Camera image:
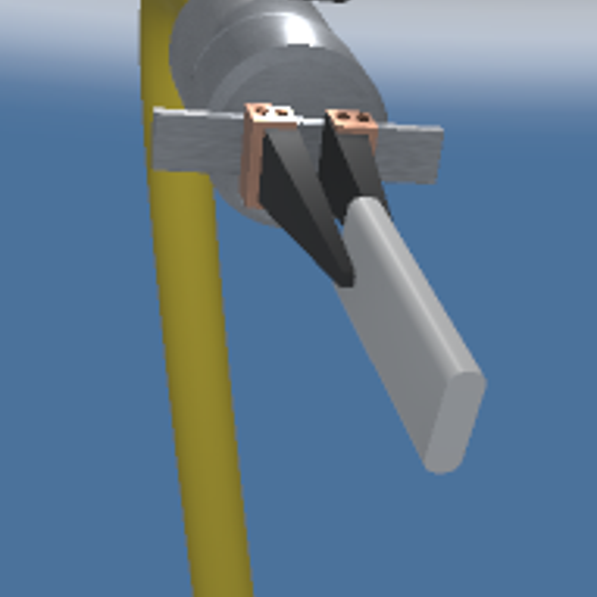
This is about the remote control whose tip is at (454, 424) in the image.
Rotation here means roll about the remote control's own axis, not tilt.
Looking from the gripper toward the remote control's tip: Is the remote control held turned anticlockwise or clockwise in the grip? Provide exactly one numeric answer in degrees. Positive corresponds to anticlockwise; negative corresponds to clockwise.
4
